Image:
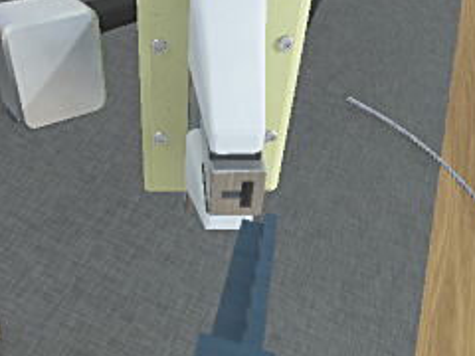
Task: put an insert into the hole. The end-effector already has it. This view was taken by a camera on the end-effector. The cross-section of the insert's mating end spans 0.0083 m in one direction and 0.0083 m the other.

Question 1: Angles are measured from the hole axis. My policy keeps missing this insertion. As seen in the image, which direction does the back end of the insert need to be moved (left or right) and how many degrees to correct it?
Right, 9 degrees

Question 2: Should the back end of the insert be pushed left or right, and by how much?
Right, 9°

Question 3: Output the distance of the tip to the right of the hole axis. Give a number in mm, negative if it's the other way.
4

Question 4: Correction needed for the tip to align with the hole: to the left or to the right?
left

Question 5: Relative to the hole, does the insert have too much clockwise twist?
Yes.

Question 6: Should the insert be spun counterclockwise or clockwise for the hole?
Counterclockwise

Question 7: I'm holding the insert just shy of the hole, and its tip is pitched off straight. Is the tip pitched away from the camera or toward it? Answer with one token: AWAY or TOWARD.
AWAY
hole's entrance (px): [237, 194]
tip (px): [257, 226]
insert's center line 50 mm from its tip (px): [235, 336]
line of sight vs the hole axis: 35 degrees
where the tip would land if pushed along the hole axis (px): [249, 190]
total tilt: 20 degrees
